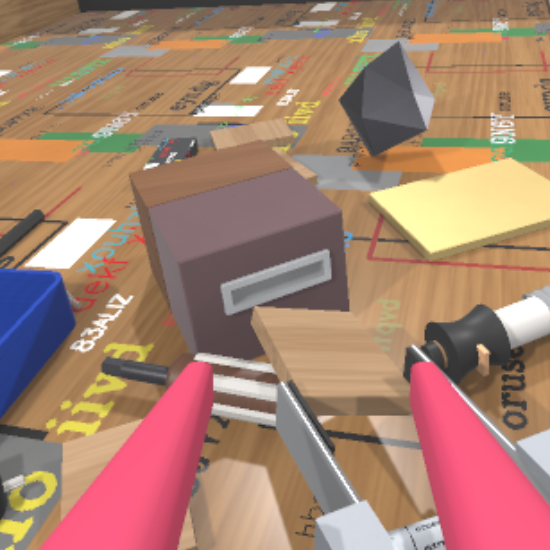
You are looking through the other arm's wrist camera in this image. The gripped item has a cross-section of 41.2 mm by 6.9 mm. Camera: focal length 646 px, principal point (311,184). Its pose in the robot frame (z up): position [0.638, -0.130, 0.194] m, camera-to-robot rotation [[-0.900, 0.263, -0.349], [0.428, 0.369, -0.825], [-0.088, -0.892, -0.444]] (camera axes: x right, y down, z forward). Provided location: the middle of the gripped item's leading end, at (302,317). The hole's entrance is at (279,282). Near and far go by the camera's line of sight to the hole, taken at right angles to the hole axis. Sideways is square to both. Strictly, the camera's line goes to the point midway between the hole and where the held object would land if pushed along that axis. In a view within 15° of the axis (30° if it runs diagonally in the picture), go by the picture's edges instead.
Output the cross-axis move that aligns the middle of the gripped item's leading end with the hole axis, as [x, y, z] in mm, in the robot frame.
[-0.2, 0.0, 2.6]
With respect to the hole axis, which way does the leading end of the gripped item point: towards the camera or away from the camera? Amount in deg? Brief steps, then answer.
If it were straight, the gripped item would be seen about 42° from end-on
It's seen about 33° from end-on
Its back end leans 42 - 33 = 9° towards the camera, so its leading end points away from the camera
Final answer: 9 degrees away
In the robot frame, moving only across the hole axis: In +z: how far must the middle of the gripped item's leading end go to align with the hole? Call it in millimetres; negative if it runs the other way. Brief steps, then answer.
Move right ≈ 1.2 mm, along [-0.91, 0.00, 0.41]
Move away from the camera ≈ -2.2 mm, along [-0.41, 0.00, -0.91]
z: 1.2 × 0.41 + -2.2 × -0.91 = 2.5 mm
Final answer: +2.5
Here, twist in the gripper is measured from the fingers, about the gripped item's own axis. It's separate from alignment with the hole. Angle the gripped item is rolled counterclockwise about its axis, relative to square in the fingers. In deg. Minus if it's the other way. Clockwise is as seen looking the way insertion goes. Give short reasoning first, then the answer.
Across its leading end, its midline runs from (252,314) to (349,319)
Square in the fingers, that would run from (251,325) to (350,308)
So it's rolled about 13° clockwise
Final answer: -13
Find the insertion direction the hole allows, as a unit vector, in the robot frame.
[0.00, -1.00, 0.00]
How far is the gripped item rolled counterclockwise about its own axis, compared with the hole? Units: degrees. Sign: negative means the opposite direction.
-21
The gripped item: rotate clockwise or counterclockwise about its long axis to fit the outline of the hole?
Counterclockwise
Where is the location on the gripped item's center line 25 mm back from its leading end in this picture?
(323,348)
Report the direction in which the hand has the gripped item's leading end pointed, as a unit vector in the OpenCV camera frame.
[-0.32, -0.27, 0.91]
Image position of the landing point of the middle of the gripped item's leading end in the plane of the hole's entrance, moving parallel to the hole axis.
(279,287)
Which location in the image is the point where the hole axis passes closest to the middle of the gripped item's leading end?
(301,311)
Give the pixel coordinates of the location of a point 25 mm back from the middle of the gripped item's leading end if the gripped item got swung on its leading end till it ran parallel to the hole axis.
(330,353)
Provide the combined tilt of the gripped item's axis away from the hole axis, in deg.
10
